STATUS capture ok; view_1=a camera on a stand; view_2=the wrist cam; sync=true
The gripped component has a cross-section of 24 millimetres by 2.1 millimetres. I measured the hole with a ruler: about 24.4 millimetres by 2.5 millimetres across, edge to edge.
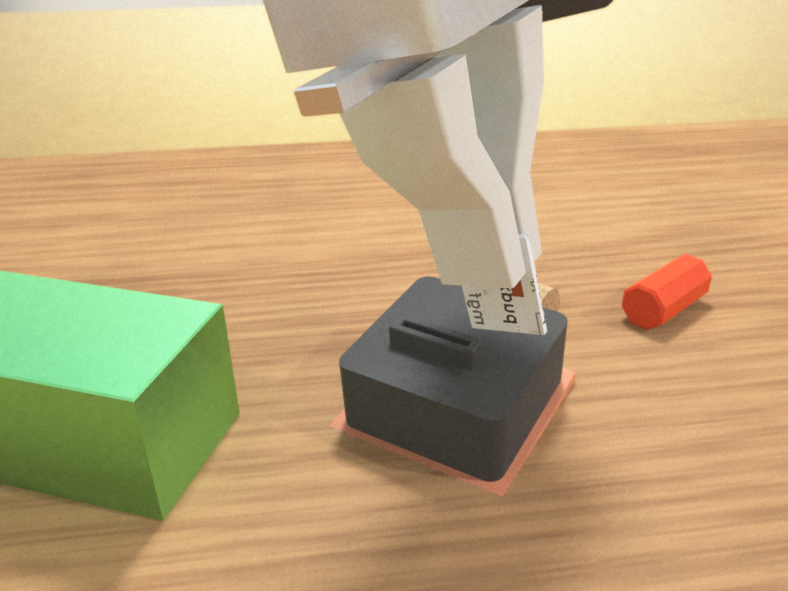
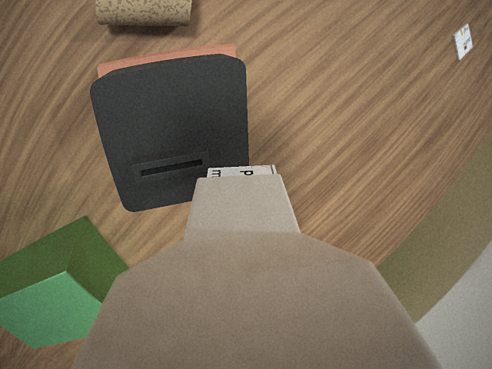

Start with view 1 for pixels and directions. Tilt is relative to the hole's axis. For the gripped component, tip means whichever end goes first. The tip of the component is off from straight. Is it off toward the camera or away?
toward
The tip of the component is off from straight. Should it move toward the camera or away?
away
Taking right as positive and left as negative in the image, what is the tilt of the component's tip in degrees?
13°
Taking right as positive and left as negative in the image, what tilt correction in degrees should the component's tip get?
-13°
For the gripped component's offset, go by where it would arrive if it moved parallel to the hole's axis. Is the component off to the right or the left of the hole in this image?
The right
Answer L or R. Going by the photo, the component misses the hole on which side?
R
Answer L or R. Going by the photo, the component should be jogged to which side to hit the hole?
L
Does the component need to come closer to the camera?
No.
